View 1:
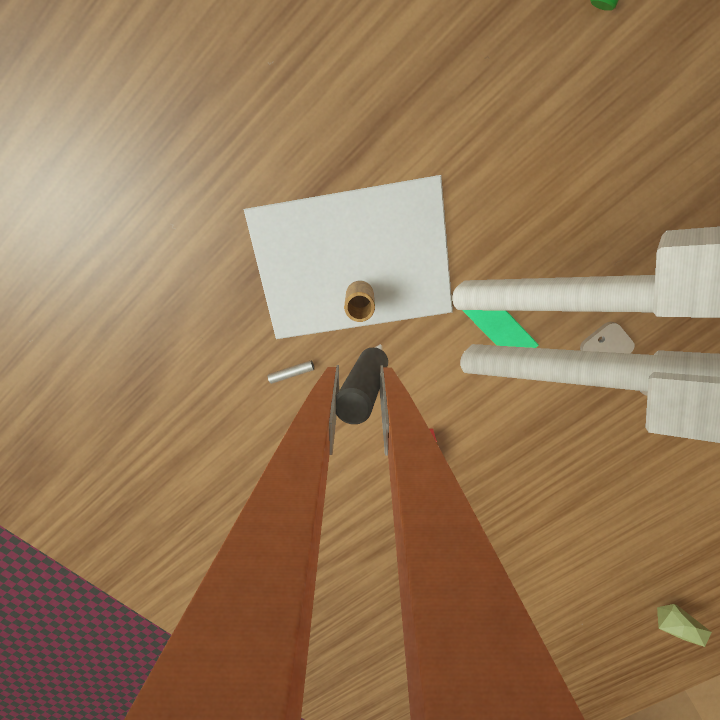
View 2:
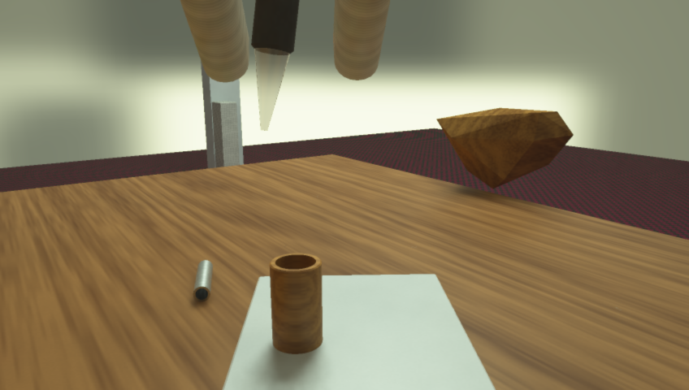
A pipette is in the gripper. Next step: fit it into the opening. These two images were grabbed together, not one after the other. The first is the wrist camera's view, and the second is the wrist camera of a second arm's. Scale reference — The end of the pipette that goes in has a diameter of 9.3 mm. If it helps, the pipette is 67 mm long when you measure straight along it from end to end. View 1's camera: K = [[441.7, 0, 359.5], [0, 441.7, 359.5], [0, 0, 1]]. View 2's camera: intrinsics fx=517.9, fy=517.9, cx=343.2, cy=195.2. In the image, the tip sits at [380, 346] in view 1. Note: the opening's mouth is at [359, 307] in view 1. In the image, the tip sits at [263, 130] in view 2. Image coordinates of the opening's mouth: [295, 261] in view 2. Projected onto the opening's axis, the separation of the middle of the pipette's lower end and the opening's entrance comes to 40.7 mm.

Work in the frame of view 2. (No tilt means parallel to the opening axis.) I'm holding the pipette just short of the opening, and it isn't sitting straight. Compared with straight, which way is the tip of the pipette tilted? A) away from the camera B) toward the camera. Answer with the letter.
B
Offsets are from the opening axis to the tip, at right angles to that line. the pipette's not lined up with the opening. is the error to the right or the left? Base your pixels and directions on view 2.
to the left
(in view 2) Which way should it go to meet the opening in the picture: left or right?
Right
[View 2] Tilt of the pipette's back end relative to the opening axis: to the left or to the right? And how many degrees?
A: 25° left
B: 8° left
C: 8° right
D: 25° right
C
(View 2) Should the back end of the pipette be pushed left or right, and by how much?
Left, 8°
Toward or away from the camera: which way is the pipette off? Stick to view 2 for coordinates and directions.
Toward the camera
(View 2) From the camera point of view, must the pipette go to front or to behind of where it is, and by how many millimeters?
To behind, 7.4 mm
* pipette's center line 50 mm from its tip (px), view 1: [361, 386]
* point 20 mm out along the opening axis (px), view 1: [359, 319]
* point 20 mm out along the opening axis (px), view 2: [293, 197]
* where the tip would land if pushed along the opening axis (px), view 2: [269, 272]
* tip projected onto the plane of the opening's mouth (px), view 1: [377, 318]
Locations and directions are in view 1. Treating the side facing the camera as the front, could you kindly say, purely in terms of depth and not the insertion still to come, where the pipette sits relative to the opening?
Behind it
